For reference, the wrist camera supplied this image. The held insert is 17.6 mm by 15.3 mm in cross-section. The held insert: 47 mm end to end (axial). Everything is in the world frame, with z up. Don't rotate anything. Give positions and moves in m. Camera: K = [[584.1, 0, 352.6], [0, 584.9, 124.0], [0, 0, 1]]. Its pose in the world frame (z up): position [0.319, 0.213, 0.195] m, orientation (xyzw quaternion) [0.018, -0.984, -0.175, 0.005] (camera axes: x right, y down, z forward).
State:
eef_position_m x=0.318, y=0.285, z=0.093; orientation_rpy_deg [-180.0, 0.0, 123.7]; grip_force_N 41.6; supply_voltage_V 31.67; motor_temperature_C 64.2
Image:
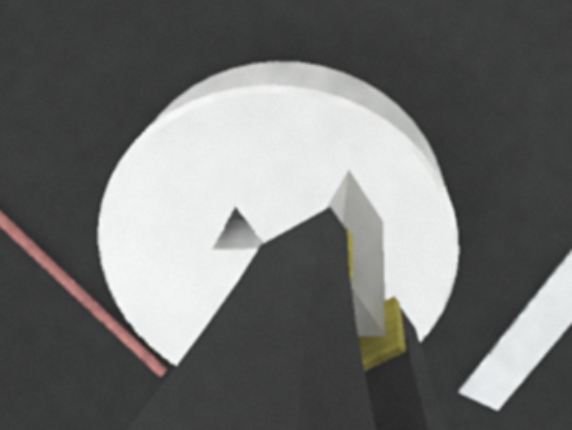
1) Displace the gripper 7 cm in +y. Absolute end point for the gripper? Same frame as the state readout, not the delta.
x=0.318, y=0.355, z=0.093
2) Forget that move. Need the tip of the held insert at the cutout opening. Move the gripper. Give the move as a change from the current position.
x=0.035, y=0.027, z=-0.027
